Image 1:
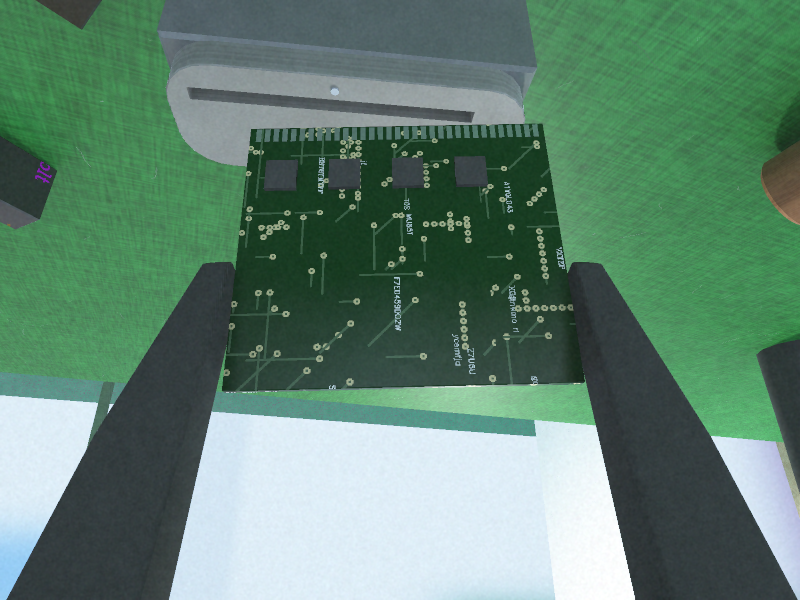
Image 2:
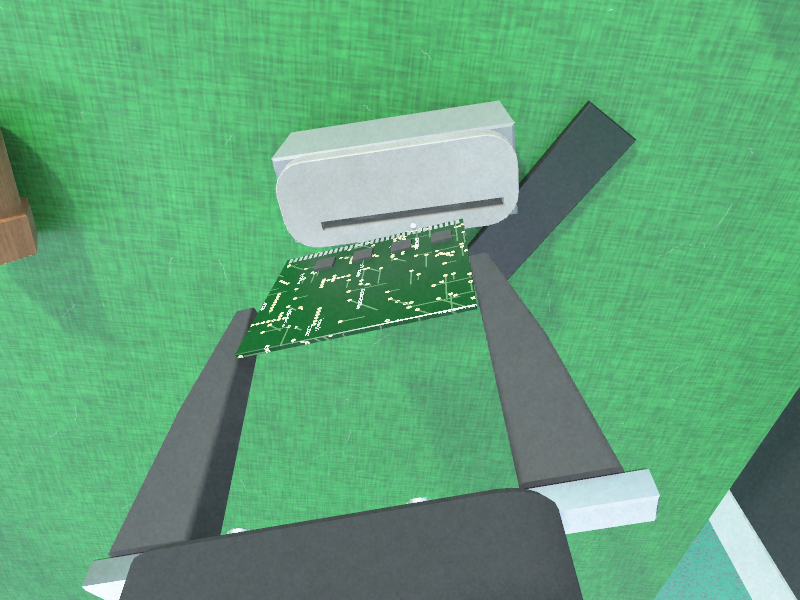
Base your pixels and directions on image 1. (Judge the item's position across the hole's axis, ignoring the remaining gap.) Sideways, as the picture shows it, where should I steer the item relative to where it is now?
Further left
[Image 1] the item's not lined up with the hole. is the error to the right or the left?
to the right
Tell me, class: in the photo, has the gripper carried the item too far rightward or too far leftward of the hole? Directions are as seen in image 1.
It has carried it too far rightward.
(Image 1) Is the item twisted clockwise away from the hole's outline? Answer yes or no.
No
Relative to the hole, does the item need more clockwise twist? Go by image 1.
Yes.
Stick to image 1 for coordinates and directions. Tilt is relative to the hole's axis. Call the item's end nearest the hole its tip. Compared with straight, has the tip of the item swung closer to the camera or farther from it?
closer
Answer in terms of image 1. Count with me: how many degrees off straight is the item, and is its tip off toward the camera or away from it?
3 degrees, toward the camera.
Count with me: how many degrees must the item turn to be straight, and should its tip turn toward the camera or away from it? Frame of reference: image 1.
3 degrees, away from the camera.
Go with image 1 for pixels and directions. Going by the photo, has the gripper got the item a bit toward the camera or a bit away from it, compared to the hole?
A bit toward the camera, 4 mm.
